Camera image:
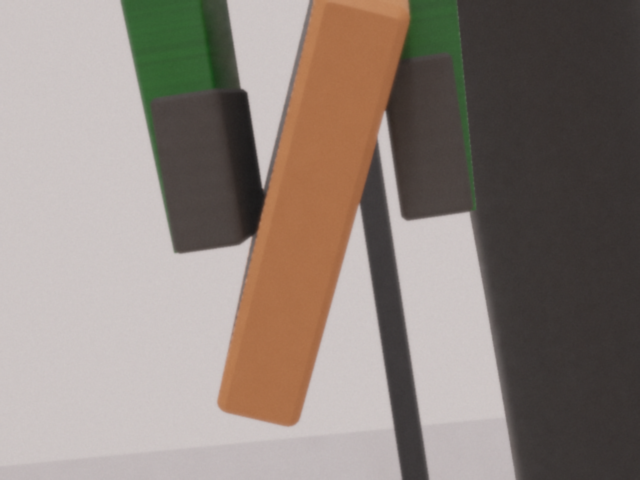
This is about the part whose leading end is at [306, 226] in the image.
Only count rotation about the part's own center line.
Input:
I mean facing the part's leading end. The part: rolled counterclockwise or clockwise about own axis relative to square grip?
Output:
Clockwise
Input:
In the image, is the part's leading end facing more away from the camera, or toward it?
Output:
Toward
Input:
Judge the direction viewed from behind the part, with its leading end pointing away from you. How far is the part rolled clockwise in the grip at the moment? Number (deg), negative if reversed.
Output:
-24
